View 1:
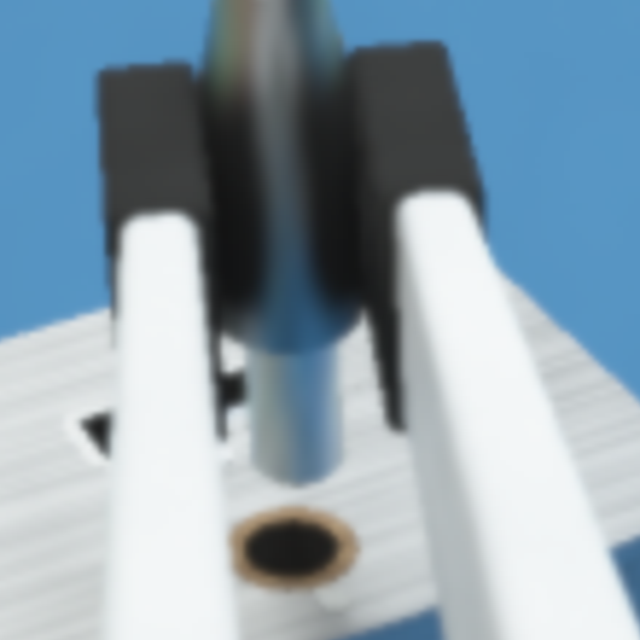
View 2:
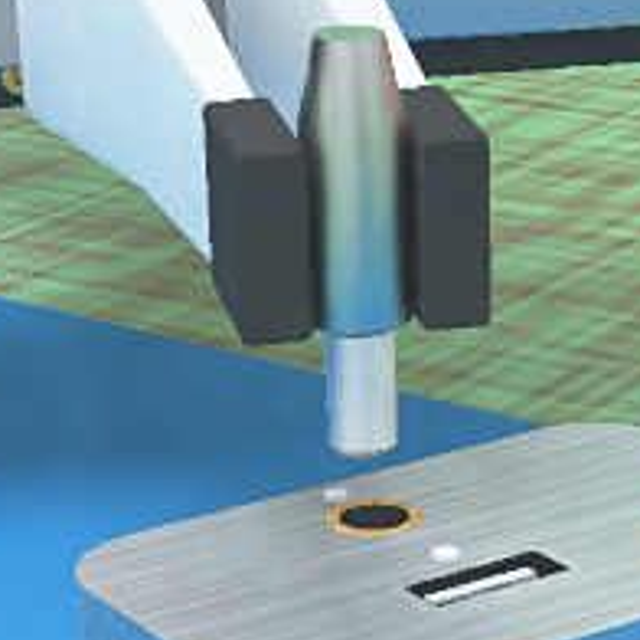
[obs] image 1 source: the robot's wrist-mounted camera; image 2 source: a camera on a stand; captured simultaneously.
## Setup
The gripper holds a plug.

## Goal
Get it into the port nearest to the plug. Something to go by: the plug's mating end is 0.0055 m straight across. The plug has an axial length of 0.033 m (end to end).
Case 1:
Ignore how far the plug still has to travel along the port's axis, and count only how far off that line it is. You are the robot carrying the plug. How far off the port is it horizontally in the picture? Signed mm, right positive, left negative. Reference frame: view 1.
+0.7 mm
